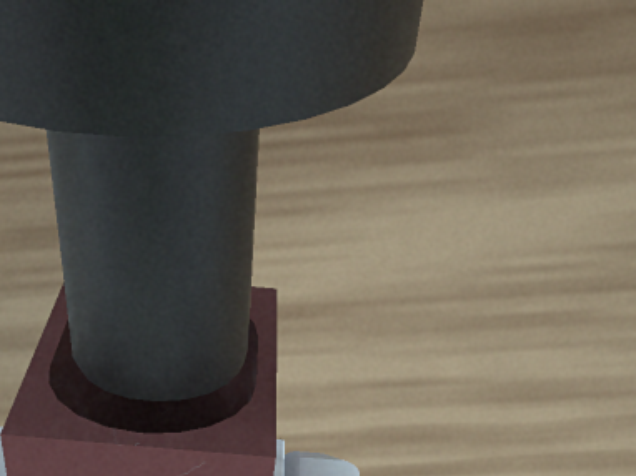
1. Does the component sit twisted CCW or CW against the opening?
It sits twisted 3° CCW.
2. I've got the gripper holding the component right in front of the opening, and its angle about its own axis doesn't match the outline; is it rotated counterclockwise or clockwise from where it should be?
It's rotated 3° counterclockwise from where it should be.
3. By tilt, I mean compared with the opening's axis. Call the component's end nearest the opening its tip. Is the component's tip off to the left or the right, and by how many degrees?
The right, 2°
